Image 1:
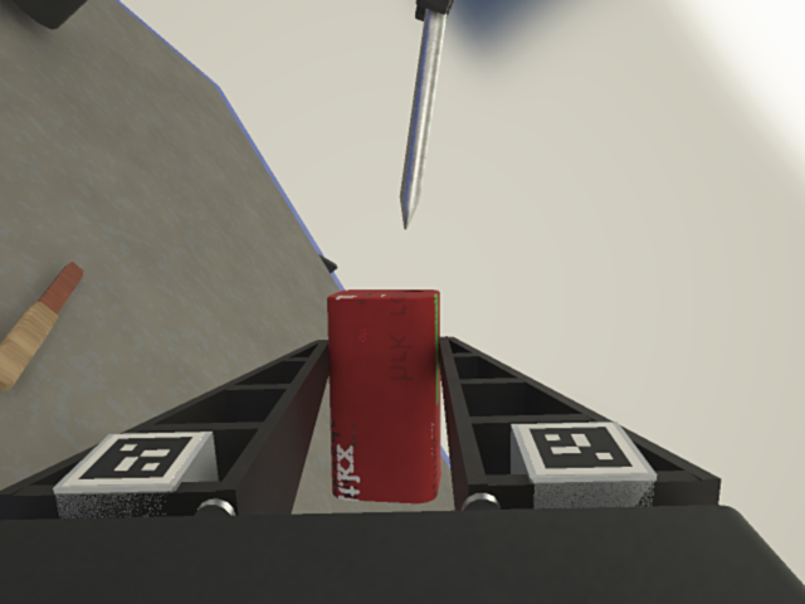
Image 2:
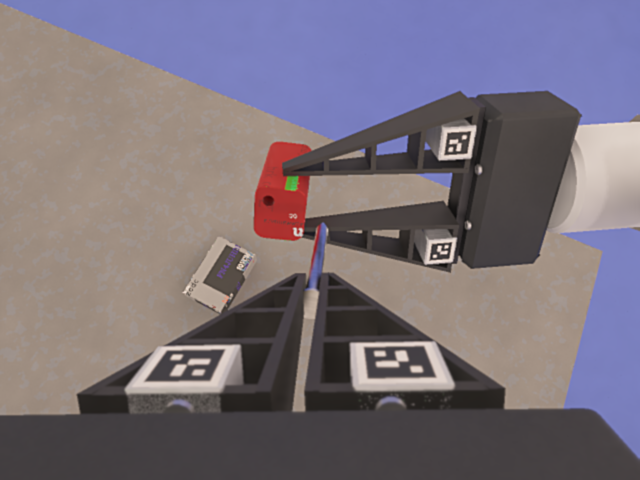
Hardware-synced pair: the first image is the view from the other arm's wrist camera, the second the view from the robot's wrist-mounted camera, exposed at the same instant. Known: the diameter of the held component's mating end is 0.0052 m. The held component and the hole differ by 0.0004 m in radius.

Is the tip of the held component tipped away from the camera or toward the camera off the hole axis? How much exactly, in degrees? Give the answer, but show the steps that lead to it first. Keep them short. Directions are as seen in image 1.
If it were straight, the held component would be seen about 91° from end-on
It's seen about 92° from end-on
Its rear end leans 92 - 91 = 1° away from the camera, so its tip points toward the camera
Answer: 1° toward
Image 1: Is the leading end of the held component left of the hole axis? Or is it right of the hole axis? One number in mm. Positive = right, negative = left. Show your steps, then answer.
Tip at (405, 229), hole at (413, 291)
Gap along the axis ≈ 18.1 mm
Pushed straight in, it lands at (406, 301)
Its miss has a component of 7.4 px left
Scale that way ≈ 3.61 px/mm
Offset = 7.4 / 3.61 = 2.0 mm
Answer: -2.0
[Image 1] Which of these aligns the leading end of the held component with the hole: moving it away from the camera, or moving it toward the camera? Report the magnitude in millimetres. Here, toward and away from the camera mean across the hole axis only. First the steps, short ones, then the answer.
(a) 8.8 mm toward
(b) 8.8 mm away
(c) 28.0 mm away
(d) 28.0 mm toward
Image 1: tip at (405, 229), hole at (413, 291)
Image 2: tip at (323, 223), hole at (268, 200)
Let g be the gap along the axis, d the offset away from image 1's camera, and s the offset to the right in image 1
s ≈ -2.0 mm
In image 1 it looks 15.5 mm out along the axis: 1.0 g + 0.09 d = 15.5
In image 2 it looks 27.2 mm across the axis (right is positive): -0.95 d - 0.3 s = 27.2
Solving: g = 18.0 mm, d = -28.0 mm
Answer: c
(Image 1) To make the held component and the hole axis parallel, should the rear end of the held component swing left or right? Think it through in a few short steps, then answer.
Tip at (405, 229)
50 mm back along its center line: (434, 24)
If it were straight, that would be at (402, 20)
The difference has a component of 31.3 px right
At about 4.13 px/mm, that's 31.3 / 4.13 = 7.6 mm
Its rear end leans asin(7.6 / 50) = 9° that way, so its tip points left
Answer: left
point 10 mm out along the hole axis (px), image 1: (413, 257)
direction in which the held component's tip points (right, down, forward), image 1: [-0.14, 0.99, 0.09]
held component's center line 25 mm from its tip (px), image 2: (319, 246)
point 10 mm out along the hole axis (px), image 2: (265, 210)
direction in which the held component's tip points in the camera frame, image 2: [0.06, -0.42, 0.90]
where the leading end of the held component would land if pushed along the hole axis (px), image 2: (324, 204)
